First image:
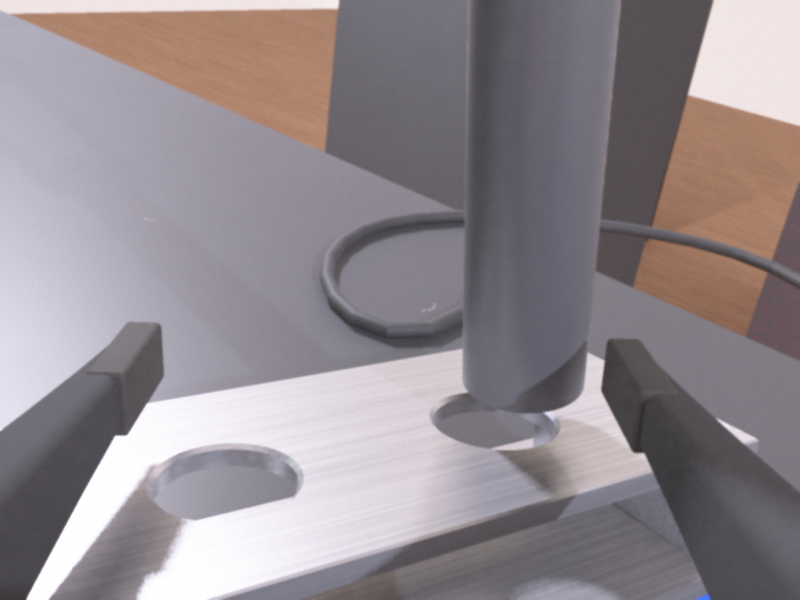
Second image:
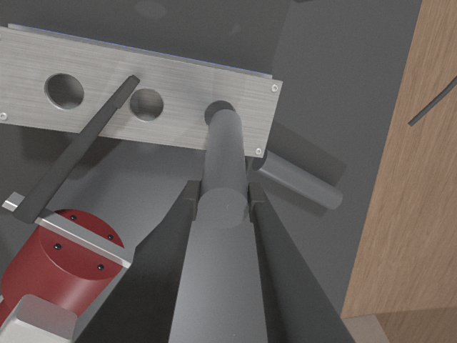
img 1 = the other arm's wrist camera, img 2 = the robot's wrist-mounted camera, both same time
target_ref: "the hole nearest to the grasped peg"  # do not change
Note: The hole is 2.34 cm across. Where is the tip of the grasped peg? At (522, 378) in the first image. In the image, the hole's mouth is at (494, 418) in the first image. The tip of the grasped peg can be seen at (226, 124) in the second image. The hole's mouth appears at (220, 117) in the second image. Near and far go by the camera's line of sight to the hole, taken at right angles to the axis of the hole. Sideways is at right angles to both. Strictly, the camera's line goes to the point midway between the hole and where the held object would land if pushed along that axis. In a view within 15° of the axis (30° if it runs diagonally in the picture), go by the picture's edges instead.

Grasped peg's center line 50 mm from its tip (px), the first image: (537, 117)
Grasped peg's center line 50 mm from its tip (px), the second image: (225, 156)
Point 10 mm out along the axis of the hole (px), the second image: (221, 120)
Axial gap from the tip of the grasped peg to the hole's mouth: 9 mm
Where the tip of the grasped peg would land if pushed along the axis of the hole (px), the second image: (224, 121)
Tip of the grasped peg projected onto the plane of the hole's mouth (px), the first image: (518, 420)
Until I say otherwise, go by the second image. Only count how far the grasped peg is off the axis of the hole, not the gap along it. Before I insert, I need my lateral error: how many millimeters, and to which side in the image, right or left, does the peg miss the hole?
2 mm, right
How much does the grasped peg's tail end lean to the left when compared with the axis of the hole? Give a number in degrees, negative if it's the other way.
10
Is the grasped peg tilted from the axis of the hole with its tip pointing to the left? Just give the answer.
No
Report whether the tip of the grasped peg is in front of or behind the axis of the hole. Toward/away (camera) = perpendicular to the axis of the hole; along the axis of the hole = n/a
Behind
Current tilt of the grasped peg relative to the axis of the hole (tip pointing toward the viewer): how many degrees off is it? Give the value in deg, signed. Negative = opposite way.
0
